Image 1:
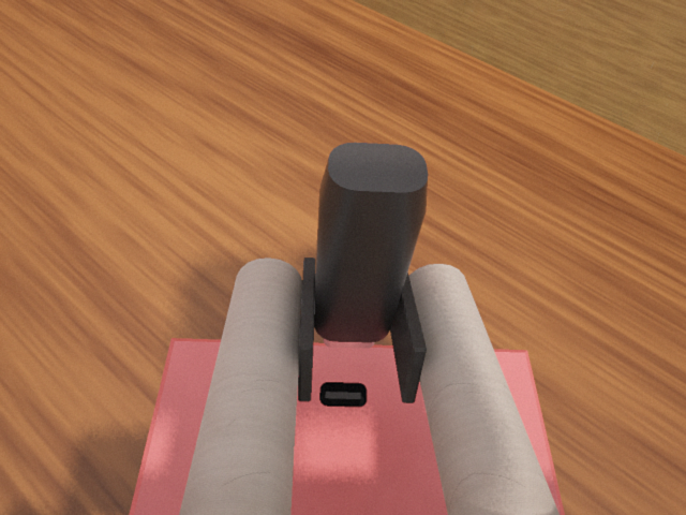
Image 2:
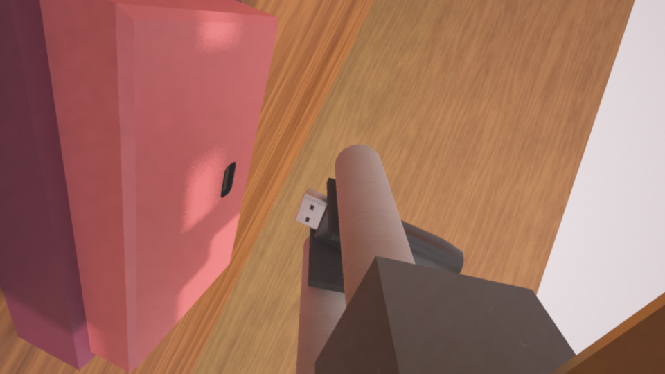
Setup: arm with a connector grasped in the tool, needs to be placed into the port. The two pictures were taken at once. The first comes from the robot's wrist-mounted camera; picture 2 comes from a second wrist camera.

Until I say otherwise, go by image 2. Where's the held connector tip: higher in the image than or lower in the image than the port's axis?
higher
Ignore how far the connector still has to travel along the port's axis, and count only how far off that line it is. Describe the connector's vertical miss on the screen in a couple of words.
Too far up
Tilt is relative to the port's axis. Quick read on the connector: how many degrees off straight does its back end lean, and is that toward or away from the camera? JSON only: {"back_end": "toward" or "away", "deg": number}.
{"back_end": "away", "deg": 2}
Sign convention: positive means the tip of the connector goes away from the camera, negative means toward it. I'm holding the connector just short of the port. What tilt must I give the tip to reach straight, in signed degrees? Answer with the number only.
2
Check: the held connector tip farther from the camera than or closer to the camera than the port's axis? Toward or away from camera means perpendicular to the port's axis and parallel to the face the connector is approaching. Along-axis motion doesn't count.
farther
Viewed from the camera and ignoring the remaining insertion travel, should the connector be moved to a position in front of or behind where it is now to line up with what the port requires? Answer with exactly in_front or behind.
in_front
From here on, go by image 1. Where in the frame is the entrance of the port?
(343, 394)
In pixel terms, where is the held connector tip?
(348, 336)
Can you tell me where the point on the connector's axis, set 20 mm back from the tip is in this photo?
(357, 284)
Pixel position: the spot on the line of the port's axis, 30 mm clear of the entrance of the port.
(351, 340)
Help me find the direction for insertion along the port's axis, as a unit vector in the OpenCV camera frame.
[-0.05, 0.59, 0.81]
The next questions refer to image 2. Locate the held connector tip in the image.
(301, 204)
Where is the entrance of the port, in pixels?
(228, 180)
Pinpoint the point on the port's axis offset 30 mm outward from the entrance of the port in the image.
(318, 221)
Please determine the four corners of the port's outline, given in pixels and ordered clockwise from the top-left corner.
(225, 167), (236, 159), (231, 191), (219, 200)
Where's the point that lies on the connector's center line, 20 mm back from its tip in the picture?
(362, 231)
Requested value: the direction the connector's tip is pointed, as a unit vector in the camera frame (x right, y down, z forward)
[-0.91, -0.41, 0.06]
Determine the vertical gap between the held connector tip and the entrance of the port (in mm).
22.8
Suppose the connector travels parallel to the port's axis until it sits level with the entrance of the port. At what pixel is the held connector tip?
(236, 174)
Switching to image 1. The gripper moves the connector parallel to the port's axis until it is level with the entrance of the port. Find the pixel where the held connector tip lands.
(343, 377)
